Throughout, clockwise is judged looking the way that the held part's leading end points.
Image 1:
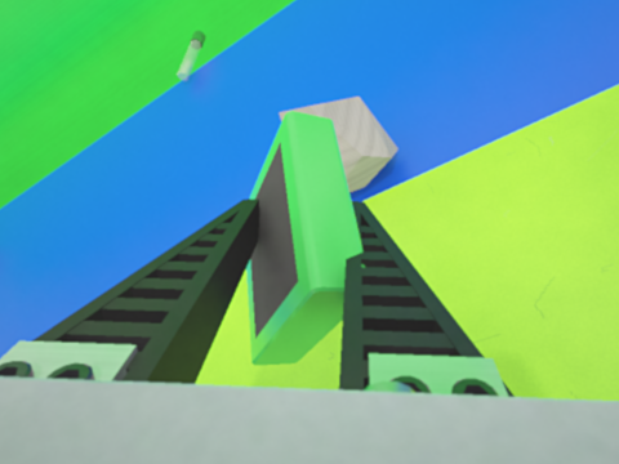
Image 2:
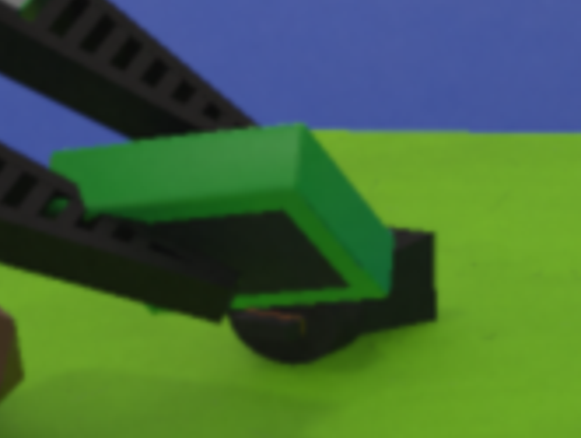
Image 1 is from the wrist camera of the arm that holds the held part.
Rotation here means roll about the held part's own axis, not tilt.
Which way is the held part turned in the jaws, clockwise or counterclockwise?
clockwise

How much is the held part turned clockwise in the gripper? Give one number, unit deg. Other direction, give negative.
25
